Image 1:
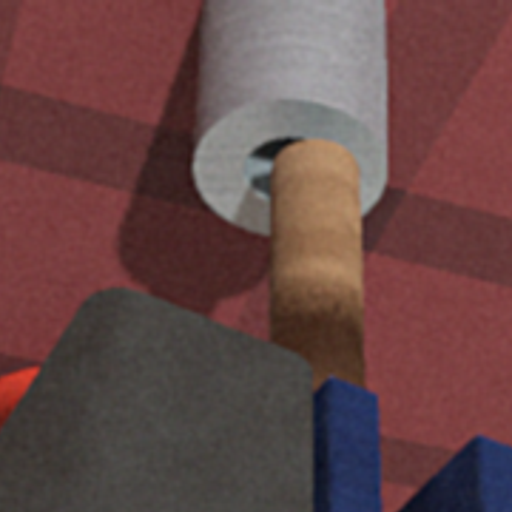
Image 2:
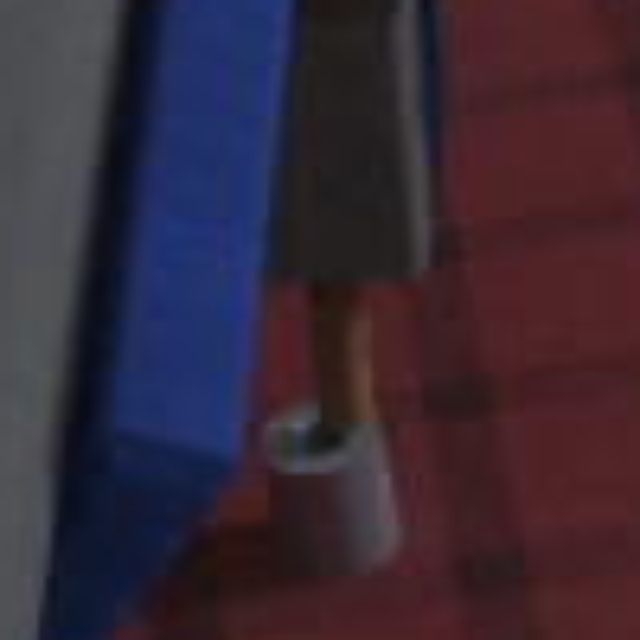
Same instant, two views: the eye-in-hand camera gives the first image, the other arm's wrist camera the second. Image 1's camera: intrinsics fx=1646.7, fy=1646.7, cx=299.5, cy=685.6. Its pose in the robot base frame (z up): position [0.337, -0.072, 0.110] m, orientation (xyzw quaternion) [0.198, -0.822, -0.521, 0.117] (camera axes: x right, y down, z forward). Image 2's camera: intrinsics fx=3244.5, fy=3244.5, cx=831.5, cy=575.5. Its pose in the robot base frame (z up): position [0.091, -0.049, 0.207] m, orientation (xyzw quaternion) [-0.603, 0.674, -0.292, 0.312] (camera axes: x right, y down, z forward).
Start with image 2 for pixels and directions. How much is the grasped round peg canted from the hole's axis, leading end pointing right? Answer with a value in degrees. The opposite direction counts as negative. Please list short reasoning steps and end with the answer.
Leading end at x=346, y=418
10 mm back along its center line: x=337, y=316
If it were straight, that would be at x=325, y=318
The difference has a component of 12.2 px right
At about 12.59 px/mm, that's 12.2 / 12.59 = 1.0 mm
Its rear end leans asin(1.0 / 10) = 6° that way, so its leading end points left
So: -6
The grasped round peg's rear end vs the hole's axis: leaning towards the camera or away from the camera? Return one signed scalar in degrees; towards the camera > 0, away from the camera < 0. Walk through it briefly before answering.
If it were straight, the grasped round peg would be seen about 55° from end-on
It's seen about 56° from end-on
Its rear end leans 56 - 55 = 1° away from the camera, so its leading end points towards the camera
So: -1
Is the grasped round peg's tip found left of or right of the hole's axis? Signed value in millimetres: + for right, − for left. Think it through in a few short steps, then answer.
Leading end at x=346, y=418, hole at x=319, y=437
Gap along the axis ≈ 1.7 mm
Pushed straight in, it lands at x=349, y=435
Its miss has a component of 30.5 px right
Scale that way ≈ 12.26 px/mm
Offset = 30.5 / 12.26 = 2.5 mm
So: 2.5
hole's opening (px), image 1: x=290, y=172
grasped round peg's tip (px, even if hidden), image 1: x=315, y=167
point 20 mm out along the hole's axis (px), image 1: x=283, y=500
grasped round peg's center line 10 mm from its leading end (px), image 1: x=316, y=313
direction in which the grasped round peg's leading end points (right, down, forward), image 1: [0.00, -0.86, 0.52]
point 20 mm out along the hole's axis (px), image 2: x=276, y=234
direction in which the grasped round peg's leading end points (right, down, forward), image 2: [-0.02, 0.80, 0.60]
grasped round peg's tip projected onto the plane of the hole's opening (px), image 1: x=315, y=141
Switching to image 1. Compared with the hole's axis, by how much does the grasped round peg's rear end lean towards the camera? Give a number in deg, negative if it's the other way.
6
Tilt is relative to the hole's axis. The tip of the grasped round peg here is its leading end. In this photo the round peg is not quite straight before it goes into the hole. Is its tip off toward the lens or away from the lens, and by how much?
Away from the lens, 6°
